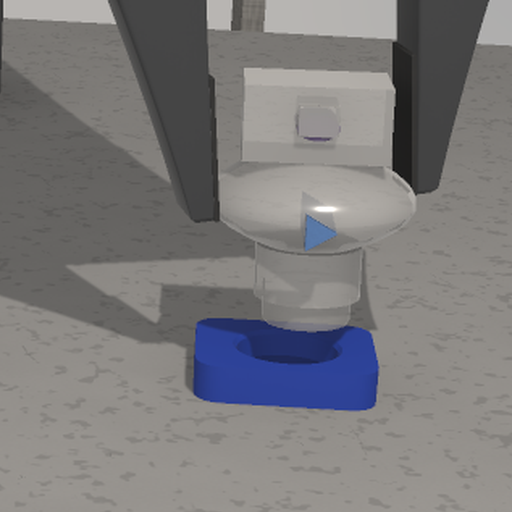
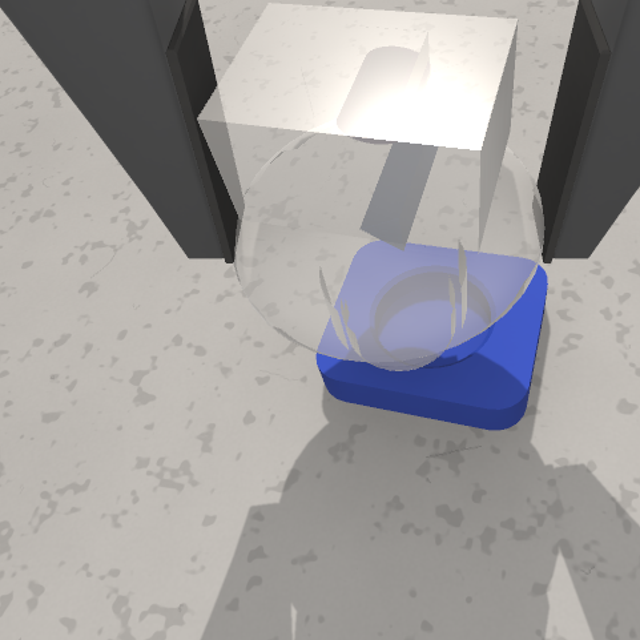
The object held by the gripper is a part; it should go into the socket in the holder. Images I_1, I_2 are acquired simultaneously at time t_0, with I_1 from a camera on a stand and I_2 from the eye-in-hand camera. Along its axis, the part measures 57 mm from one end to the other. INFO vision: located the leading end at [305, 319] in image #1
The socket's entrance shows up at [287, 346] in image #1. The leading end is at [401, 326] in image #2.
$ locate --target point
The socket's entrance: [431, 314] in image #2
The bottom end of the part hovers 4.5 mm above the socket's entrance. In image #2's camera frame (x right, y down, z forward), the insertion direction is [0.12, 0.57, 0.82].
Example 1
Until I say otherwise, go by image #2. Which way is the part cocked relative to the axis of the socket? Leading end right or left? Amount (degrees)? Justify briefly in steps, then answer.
Leading end at [401, 326]
50 mm back along its center line: [369, 115]
If it were straight, that would be at [363, 106]
The difference has a component of 5.0 px right
At about 7.68 px/mm, that's 5.0 / 7.68 = 0.7 mm
Its top leans asin(0.7 / 50) = 1° that way, so its leading end points left
Answer: Left, 1°

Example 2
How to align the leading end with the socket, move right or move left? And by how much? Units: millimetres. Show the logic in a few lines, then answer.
Leading end at [401, 326], socket at [431, 314]
Gap along the axis ≈ 4.5 mm
Pushed straight in, it lands at [403, 339]
Its miss has a component of 31.2 px left
Scale that way ≈ 4.99 px/mm
Offset = 31.2 / 4.99 = 6.3 mm
Answer: Right, 6.3 mm

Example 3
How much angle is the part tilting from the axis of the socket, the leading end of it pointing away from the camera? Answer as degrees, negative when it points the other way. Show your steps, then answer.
Leading end at [401, 326]
50 mm back along its center line: [369, 115]
If it were straight, that would be at [363, 106]
The difference has a component of 9.2 px toward the camera
At about 4.78 px/mm, that's 9.2 / 4.78 = 1.9 mm
Its top leans asin(1.9 / 50) = 2° that way, so its leading end points away from the camera
Answer: 2

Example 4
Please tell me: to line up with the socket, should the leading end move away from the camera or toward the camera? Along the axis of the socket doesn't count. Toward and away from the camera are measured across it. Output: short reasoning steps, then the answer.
Image #2: leading end at [401, 326], socket at [431, 314]
Image #1: leading end at [305, 319], socket at [287, 346]
Let g be the gap along the axis, d the offset away from image #2's camera, and s the offset to the right in image #2
s ≈ -6.2 mm
In image #2 it looks -1.7 mm out along the axis: 0.59 g + 0.81 d + 0.03 s = -1.7
In image #1 it looks 6.5 mm out along the axis: 0.95 g - 0.28 d - 0.13 s = 6.5
Solving: g = 4.5 mm, d = -5.1 mm
Answer: Away
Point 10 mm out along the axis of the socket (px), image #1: [291, 305]
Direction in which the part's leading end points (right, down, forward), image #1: [-0.04, 0.95, 0.30]
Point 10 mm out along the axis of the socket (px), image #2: [428, 283]
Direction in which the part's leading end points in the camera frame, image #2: [0.10, 0.54, 0.84]
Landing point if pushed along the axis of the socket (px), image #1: [303, 337]

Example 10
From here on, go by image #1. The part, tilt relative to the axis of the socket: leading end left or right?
Right

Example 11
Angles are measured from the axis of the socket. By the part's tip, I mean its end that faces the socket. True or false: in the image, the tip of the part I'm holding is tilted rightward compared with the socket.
True
